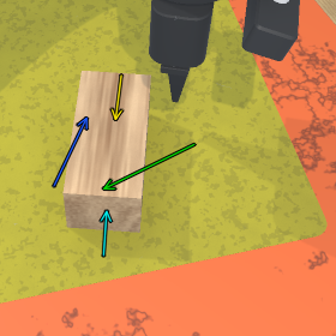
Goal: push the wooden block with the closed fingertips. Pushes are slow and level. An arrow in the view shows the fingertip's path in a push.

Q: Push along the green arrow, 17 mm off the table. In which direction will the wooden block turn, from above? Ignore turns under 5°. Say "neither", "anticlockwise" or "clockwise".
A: clockwise

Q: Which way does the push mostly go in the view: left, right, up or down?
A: left
